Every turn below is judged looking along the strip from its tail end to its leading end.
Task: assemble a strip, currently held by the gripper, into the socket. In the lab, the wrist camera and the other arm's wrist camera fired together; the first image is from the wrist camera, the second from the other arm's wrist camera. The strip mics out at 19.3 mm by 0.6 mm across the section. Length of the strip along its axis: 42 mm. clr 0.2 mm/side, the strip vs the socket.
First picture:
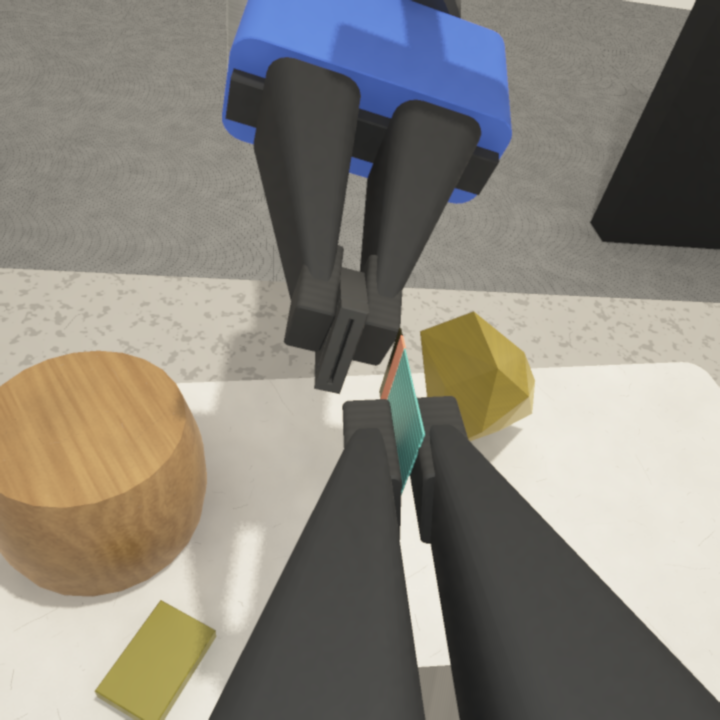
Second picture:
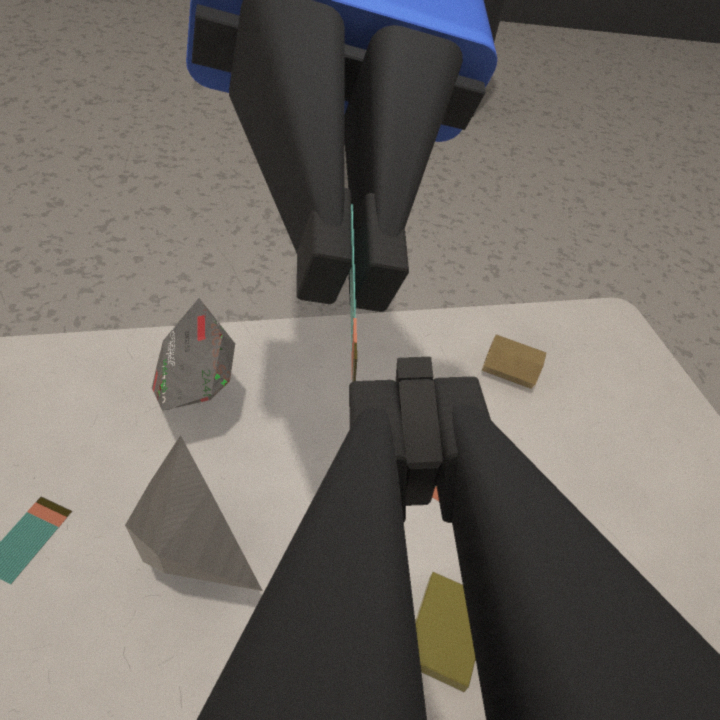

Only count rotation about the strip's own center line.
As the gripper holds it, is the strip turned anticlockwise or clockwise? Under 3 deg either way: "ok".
Clockwise
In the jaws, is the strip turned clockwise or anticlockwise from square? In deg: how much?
Clockwise, 15 deg
